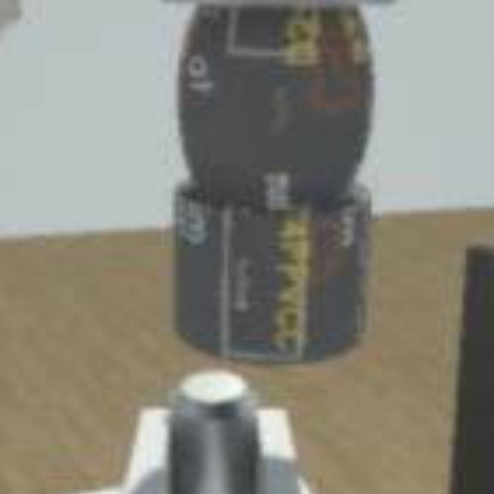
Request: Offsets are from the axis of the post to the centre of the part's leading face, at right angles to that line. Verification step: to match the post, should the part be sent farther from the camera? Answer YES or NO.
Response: YES
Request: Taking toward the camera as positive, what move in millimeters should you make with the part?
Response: -6.3 mm
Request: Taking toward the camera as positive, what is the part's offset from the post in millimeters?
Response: 6.3 mm
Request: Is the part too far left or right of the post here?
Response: right
